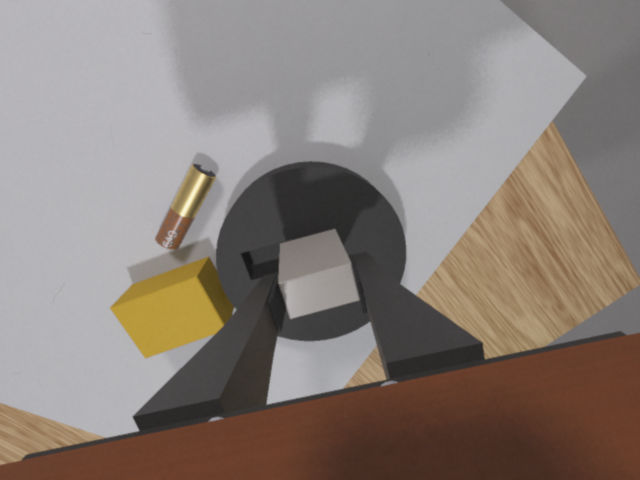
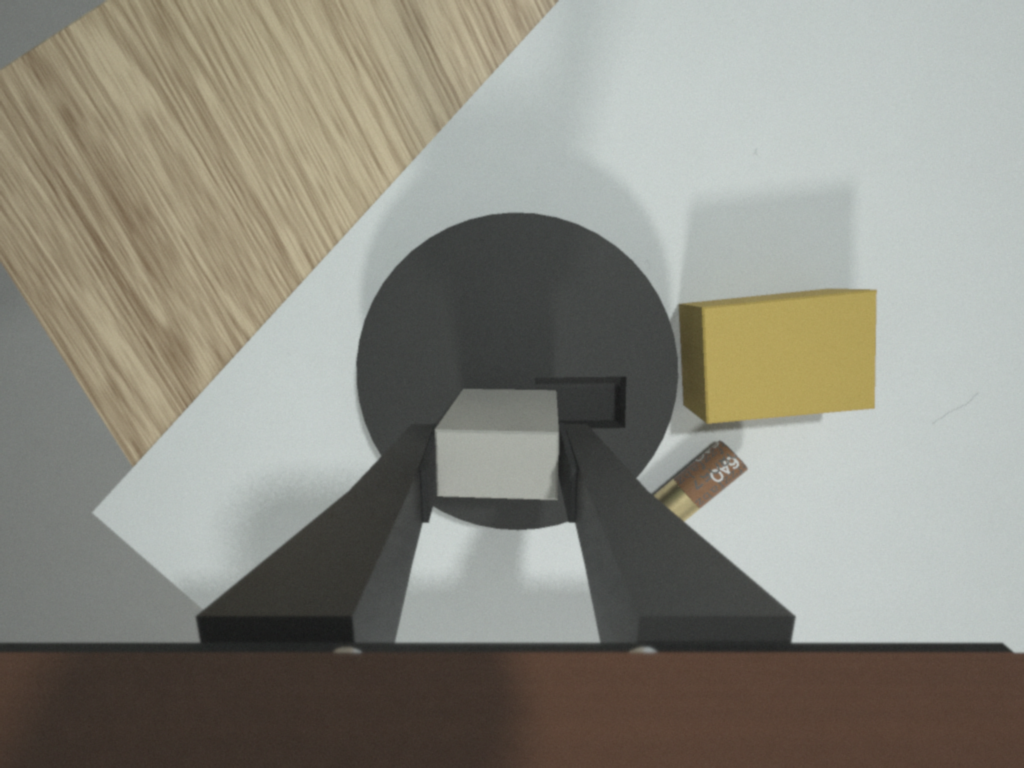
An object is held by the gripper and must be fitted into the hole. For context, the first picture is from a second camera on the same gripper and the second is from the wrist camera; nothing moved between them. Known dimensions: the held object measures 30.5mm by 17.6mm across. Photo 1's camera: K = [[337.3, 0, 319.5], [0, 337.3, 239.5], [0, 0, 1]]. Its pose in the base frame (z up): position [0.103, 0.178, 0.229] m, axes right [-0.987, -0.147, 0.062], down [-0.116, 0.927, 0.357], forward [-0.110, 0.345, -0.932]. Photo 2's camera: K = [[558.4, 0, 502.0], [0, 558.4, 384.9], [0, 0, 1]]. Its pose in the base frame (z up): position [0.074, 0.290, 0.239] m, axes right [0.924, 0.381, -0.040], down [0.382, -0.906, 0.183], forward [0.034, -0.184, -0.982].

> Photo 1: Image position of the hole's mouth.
[271, 260]

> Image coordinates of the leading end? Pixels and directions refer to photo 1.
[311, 250]

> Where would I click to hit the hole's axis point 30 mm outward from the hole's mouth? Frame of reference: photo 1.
[267, 285]

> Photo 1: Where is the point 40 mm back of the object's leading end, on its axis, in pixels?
[318, 283]

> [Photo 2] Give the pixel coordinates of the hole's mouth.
[580, 403]

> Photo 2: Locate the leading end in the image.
[509, 415]

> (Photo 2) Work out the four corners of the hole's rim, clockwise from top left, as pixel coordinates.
[534, 377], [626, 376], [625, 428], [535, 428]

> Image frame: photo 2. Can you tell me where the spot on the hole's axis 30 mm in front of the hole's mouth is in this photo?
[590, 425]

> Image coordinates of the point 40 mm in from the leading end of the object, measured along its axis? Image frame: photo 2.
[499, 454]

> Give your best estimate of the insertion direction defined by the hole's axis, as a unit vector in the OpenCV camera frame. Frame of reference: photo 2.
[0.04, -0.18, 0.98]

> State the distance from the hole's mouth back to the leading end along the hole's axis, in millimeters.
7.5 mm

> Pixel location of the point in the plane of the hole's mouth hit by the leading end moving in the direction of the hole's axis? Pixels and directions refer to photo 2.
[510, 410]

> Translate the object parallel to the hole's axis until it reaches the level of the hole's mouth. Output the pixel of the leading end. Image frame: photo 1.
[311, 245]

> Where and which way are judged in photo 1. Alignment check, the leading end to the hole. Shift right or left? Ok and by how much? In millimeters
Left, 22.1 mm

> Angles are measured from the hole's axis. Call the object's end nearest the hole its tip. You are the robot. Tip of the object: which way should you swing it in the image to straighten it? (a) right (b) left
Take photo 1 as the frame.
a

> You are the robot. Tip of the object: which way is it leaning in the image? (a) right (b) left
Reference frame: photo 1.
b

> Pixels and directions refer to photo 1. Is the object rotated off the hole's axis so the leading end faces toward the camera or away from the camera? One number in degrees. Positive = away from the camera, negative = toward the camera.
2

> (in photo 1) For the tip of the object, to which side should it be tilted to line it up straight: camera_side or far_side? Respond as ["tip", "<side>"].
["tip", "camera_side"]

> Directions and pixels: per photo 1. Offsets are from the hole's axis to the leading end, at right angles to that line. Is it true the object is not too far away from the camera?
Yes

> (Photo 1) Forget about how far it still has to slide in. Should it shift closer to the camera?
No

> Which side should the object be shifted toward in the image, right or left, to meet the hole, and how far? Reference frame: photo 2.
Right, 24.1 mm

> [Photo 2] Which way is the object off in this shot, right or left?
It's off to the left.
